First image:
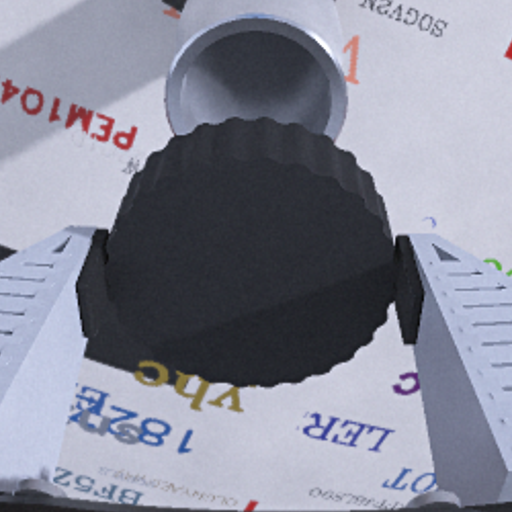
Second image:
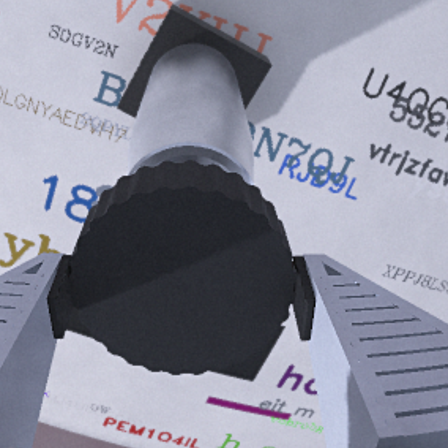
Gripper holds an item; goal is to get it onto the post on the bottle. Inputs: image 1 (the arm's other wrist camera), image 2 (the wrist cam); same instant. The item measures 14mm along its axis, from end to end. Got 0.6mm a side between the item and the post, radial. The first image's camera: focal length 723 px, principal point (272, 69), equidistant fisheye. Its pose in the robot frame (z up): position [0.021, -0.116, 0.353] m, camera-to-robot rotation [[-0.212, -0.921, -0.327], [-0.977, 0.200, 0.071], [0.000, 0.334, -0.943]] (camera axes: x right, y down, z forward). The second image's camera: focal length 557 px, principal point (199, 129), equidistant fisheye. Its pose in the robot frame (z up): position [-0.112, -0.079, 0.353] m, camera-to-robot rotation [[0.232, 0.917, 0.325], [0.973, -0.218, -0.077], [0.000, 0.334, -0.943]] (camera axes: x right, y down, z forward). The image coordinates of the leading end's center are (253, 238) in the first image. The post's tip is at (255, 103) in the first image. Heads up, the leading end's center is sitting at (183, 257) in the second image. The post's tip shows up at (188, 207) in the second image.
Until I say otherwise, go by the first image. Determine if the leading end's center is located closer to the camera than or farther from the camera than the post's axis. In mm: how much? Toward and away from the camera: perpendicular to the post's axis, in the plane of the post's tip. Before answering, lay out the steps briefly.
The first image: leading end at (253, 238), post at (255, 103)
The second image: leading end at (183, 257), post at (188, 207)
Let g be the gap along the axis, d the offset away from the first image's camera, and s the offset to the right in the first image
s ≈ 0.8 mm
In the first image it looks 23.6 mm out along the axis: 0.38 g + 0.93 d - 0.01 s = 23.6
In the second image it looks 11.5 mm out along the axis: 0.46 g - 0.89 d = 11.5
Solving: g = 41.4 mm, d = 8.5 mm
Final answer: farther, 8.5 mm

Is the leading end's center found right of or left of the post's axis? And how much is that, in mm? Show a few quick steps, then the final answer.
Leading end at (253, 238), post at (255, 103)
Gap along the axis ≈ 41.4 mm
Pushed straight on, it lands at (257, 139)
Its miss has a component of 3.6 px right
Scale that way ≈ 4.47 px/mm
Offset = 3.6 / 4.47 = 0.8 mm
Final answer: right, 0.8 mm

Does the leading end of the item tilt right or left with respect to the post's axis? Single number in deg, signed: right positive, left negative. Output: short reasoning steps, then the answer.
Leading end at (253, 238)
10 mm back along its center line: (251, 273)
If it were straight, that would be at (251, 271)
The difference has a component of 0.3 px left
At about 6.14 px/mm, that's 0.3 / 6.14 = 0.0 mm
Its tail end leans asin(0.0 / 10) = 0° that way
Final answer: 0
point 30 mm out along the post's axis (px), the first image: (252, 165)
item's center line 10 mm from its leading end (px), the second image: (182, 281)
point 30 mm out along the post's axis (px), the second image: (186, 262)
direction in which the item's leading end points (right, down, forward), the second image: [-0.01, -0.31, 0.95]
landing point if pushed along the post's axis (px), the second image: (186, 181)
